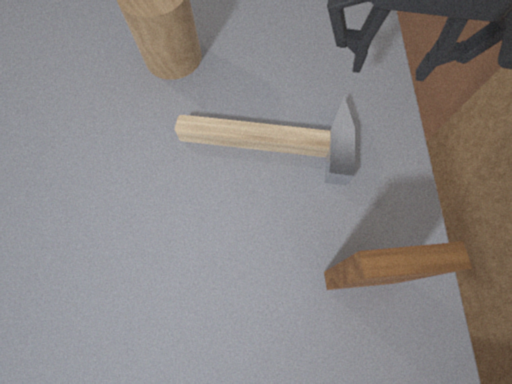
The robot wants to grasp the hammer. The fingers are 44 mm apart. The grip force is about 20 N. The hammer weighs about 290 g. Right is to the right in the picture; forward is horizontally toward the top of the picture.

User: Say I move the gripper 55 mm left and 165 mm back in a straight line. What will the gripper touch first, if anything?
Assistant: The tall wooden block
